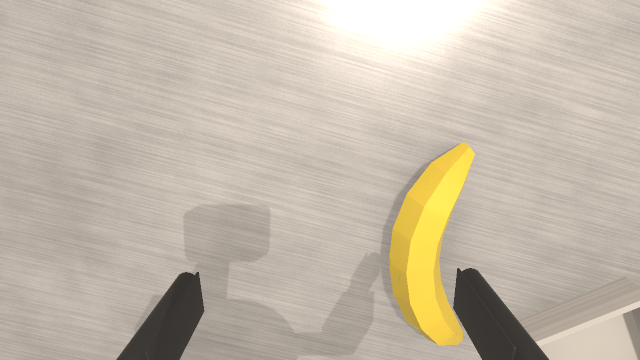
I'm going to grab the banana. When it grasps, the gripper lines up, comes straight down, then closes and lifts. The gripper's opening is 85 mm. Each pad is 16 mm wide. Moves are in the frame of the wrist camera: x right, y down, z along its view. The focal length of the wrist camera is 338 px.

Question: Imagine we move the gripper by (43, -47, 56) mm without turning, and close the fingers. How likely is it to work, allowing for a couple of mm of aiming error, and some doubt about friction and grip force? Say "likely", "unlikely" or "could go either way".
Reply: could go either way

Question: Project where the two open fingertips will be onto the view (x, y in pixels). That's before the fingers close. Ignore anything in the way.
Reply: (326, 161) and (497, 157)

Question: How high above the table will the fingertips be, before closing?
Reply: 10 mm

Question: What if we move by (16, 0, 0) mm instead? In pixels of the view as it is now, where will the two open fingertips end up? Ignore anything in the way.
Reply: (249, 292) and (503, 289)

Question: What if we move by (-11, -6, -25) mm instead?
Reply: (126, 299) and (451, 295)

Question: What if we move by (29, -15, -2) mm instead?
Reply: (287, 249) and (547, 245)

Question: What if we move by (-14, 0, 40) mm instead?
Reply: (201, 262) and (388, 260)

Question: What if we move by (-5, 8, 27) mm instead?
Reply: (211, 290) and (416, 287)

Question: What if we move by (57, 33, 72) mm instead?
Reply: (351, 307) and (506, 305)

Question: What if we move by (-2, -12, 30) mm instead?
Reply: (222, 241) and (422, 238)

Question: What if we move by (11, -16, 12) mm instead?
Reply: (242, 238) and (472, 234)
